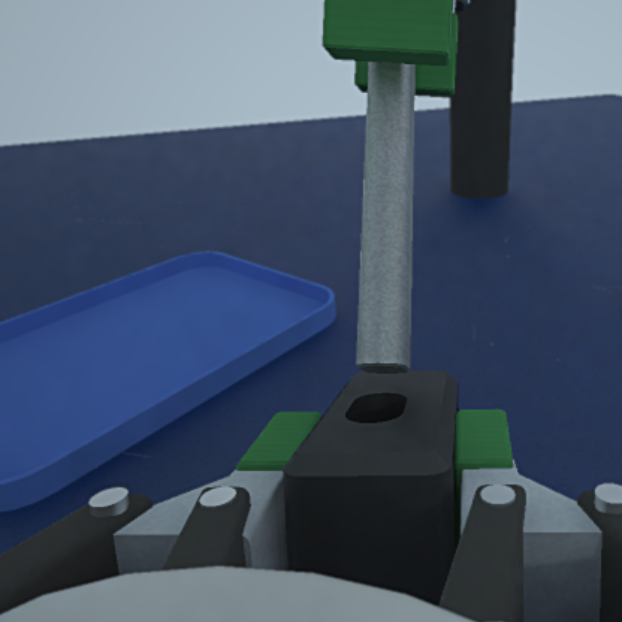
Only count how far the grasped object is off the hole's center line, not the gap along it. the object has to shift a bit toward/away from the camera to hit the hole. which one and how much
toward, 5.9 mm
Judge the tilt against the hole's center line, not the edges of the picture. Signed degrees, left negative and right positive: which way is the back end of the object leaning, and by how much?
+3.8°
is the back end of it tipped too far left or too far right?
right
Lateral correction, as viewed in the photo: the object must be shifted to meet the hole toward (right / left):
Left
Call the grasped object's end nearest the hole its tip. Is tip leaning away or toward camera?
toward
